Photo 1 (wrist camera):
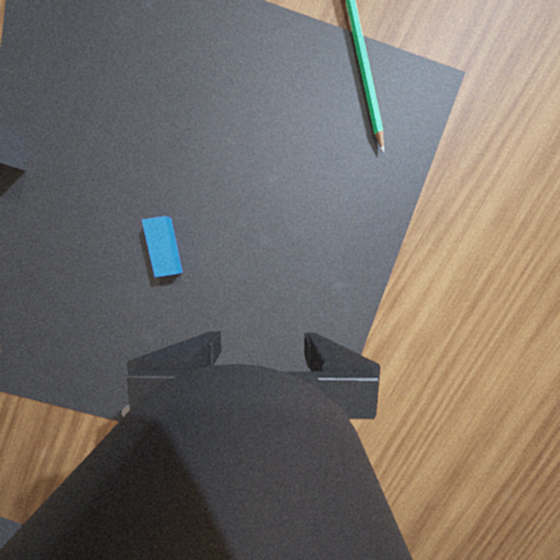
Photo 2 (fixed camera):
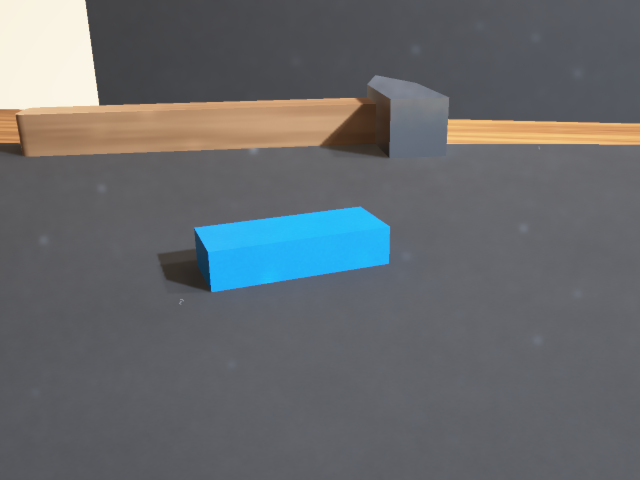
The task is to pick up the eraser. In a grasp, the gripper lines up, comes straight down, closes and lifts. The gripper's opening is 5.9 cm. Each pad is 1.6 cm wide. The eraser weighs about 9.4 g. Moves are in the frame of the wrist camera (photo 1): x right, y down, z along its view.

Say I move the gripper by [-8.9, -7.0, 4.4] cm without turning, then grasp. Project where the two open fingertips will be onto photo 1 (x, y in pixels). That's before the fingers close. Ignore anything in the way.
[136, 251] and [201, 252]

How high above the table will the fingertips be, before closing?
0.8 cm

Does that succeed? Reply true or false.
true
